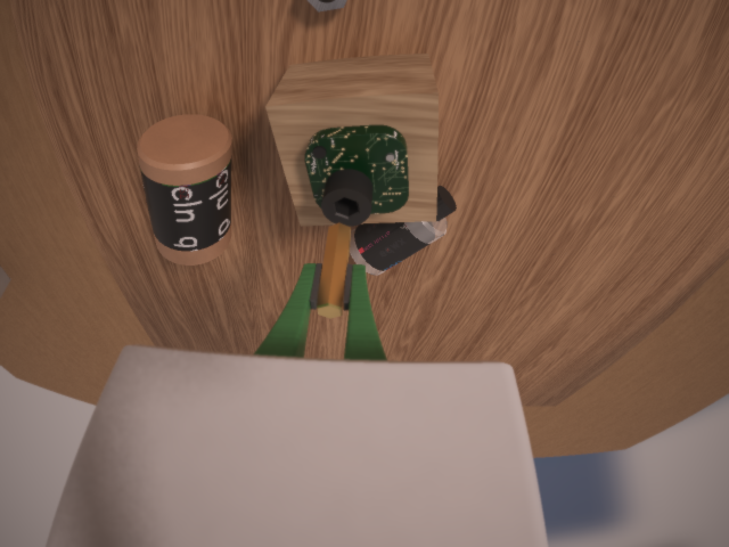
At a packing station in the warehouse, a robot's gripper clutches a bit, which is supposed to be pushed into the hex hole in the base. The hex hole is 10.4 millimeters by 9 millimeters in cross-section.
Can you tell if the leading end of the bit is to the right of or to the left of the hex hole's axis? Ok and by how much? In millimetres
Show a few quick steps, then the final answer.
Tip at [340, 230], hex hole at [346, 208]
Gap along the axis ≈ 7.6 mm
Pushed straight in, it lands at [342, 217]
Its miss has a component of 3.0 px to the left
Scale that way ≈ 2.47 px/mm
Offset = 3.0 / 2.47 = 1.2 mm
Answer: 1.2 mm left
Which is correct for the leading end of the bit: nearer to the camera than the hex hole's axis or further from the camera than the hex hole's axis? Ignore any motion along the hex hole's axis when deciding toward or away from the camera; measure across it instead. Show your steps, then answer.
Tip at [340, 230], hex hole at [346, 208]
Gap along the axis ≈ 7.6 mm
Pushed straight in, it lands at [342, 217]
Its miss has a component of 9.4 px further from the camera
Scale that way ≈ 1.81 px/mm
Offset = 9.4 / 1.81 = 5.2 mm
Answer: Further
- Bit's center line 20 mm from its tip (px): [334, 270]
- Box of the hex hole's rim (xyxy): [334, 199, 358, 217]
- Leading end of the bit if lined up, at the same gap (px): [344, 221]
